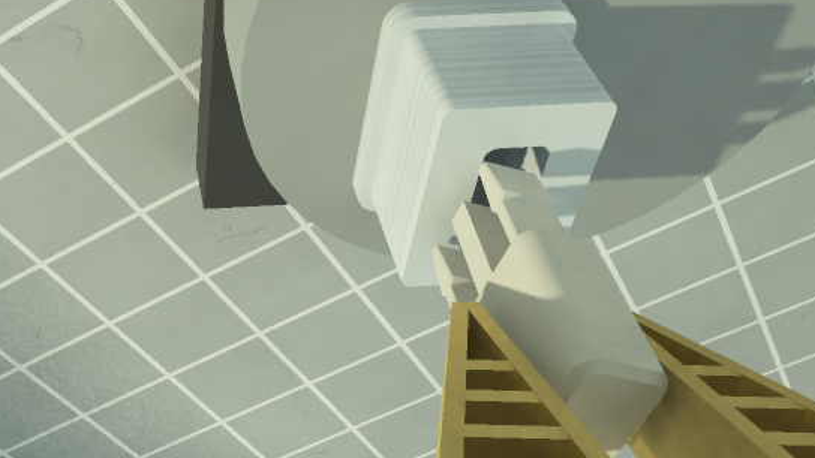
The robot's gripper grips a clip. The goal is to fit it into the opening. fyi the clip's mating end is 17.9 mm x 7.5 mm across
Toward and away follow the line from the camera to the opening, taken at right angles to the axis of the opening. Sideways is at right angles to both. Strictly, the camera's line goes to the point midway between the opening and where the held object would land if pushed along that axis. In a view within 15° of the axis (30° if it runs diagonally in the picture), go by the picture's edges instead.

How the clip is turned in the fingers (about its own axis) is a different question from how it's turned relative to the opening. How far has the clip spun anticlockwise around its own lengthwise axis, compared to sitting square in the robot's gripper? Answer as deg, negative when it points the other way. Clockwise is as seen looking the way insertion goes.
-15
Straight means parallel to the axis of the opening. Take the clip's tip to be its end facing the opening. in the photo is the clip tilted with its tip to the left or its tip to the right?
right
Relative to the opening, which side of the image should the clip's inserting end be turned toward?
Left
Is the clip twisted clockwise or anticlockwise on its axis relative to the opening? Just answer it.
Clockwise
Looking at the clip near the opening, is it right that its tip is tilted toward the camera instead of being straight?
No
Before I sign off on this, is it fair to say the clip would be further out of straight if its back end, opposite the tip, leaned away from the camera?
No
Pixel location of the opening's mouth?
[502, 201]
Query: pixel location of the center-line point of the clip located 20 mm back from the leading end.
[526, 320]
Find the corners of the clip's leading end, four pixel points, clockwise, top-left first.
[483, 160], [537, 174], [481, 266], [430, 254]
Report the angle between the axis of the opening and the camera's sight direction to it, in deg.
50
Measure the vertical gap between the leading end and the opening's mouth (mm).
1.4
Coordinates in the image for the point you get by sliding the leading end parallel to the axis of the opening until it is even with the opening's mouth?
[478, 207]
